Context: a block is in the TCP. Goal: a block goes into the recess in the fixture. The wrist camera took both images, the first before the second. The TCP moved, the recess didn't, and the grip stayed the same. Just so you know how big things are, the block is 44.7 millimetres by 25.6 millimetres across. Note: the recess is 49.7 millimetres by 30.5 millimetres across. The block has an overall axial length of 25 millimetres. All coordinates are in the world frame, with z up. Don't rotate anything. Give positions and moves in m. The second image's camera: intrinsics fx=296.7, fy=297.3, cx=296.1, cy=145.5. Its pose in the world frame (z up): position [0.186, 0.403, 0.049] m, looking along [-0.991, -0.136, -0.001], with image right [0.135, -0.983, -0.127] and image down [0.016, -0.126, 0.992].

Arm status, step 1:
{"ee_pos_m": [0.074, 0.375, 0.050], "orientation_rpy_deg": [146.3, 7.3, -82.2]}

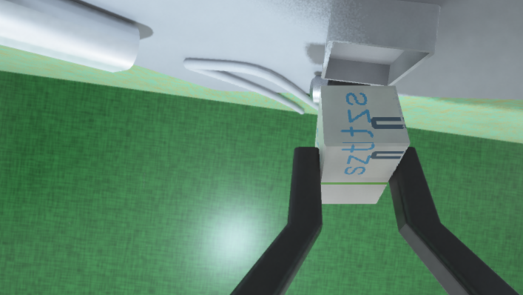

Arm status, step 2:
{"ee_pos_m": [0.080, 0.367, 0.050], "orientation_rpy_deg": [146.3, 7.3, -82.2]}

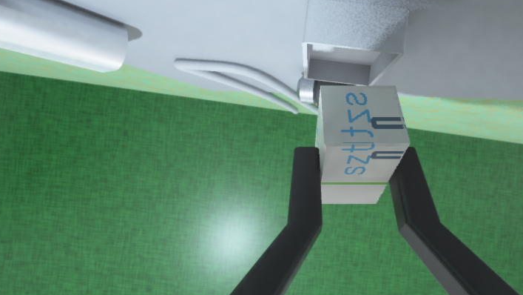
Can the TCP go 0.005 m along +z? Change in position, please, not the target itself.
[0.000, 0.000, 0.005]
